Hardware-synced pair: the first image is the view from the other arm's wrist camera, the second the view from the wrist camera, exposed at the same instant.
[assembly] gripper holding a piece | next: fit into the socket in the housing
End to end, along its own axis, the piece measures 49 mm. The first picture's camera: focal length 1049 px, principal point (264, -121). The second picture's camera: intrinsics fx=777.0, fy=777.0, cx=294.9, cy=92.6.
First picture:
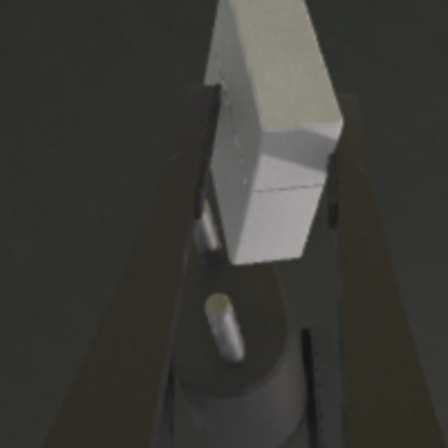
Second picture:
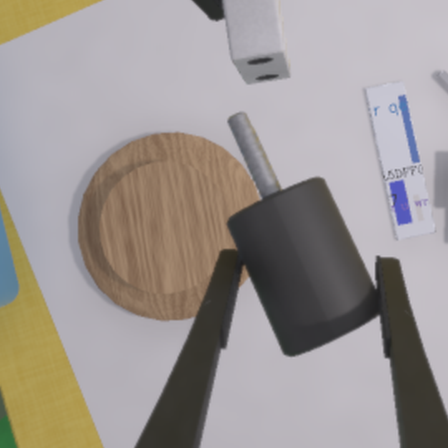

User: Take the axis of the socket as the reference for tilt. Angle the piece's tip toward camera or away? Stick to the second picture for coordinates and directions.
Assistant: toward
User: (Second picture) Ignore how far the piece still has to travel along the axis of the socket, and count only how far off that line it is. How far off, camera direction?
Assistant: 5.2 mm too close to the camera.
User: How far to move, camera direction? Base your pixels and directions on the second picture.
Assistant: 5.2 mm away from the camera.
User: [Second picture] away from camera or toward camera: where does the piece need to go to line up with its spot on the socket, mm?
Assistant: away from camera, 5.2 mm
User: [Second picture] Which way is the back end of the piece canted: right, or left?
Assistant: It's canted right.
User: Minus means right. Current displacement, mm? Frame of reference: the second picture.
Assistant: 7.0 mm
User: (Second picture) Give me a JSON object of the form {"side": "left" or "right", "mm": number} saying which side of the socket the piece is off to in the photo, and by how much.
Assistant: {"side": "left", "mm": 7.0}
